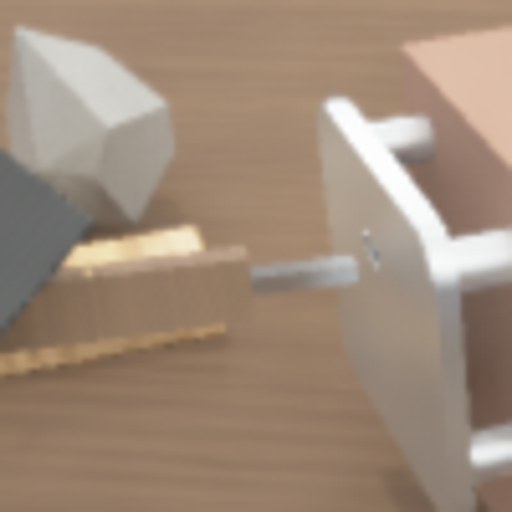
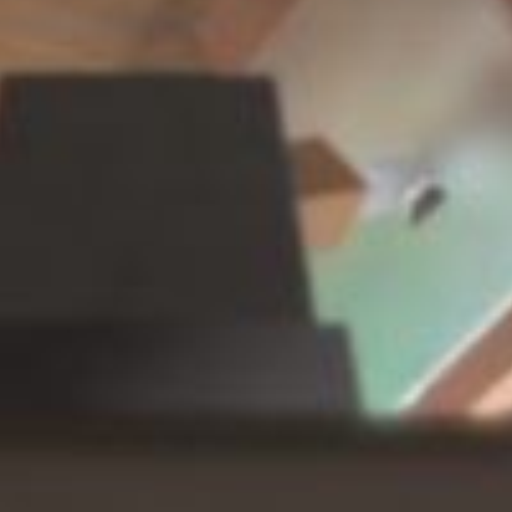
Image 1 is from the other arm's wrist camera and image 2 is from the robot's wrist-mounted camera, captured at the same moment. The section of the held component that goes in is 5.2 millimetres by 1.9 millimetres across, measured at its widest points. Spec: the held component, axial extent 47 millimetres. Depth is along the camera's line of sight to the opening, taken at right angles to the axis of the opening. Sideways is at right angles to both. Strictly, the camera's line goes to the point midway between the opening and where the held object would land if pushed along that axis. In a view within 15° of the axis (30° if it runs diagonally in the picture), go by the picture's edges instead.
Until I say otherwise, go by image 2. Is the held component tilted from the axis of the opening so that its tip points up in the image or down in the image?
down
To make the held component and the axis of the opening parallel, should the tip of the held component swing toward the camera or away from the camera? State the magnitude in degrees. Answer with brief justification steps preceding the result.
If it were straight, the held component would be seen about 45° from end-on
It's seen about 36° from end-on
Its back end leans 45 - 36 = 9° toward the camera, so its tip points away from the camera
Final answer: toward, 9 degrees
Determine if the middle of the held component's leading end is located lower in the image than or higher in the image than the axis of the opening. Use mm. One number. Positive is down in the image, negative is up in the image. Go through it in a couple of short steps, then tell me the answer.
Tip at [401, 178], opening at [422, 201]
Gap along the axis ≈ 1.7 mm
Pushed straight in, it lands at [414, 175]
Its miss has a component of 28.0 px up in the image
Scale that way ≈ 12.01 px/mm
Offset = 28.0 / 12.01 = 2.3 mm
Final answer: -2.3
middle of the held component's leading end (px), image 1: [355, 269]
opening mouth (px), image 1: [372, 251]
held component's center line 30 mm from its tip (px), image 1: [49, 308]
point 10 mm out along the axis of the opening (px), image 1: [274, 270]
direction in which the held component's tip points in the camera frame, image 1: [0.97, -0.14, 0.21]
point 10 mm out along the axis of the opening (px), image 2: [344, 227]
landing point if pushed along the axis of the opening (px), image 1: [371, 266]
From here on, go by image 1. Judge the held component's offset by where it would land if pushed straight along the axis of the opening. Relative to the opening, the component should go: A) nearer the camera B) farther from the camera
A
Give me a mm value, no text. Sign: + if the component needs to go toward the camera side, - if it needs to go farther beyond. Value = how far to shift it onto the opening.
1.8
